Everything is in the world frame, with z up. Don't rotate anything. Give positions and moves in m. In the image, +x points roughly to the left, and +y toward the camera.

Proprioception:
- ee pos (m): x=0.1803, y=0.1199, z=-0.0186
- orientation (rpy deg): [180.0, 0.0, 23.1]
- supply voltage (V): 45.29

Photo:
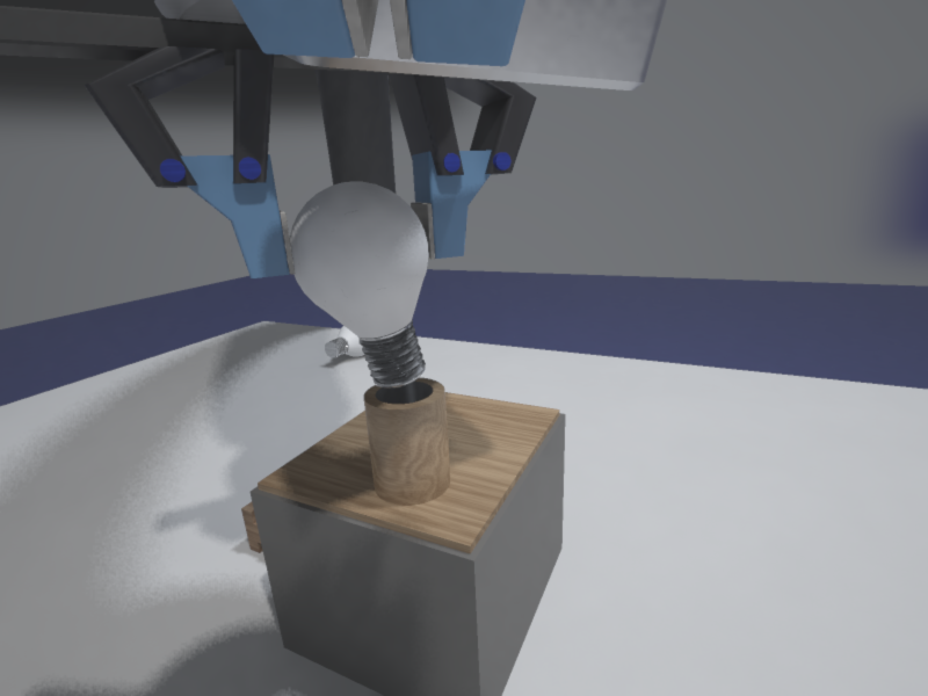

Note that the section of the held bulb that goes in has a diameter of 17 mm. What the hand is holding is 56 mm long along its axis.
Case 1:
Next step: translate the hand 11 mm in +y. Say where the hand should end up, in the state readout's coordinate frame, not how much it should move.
x=0.1803, y=0.1309, z=-0.0186
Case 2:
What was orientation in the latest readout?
[180.0, 0.0, 23.1]
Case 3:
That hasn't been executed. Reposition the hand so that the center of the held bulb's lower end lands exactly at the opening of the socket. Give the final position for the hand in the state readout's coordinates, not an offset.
x=0.1790, y=0.1226, z=-0.0234
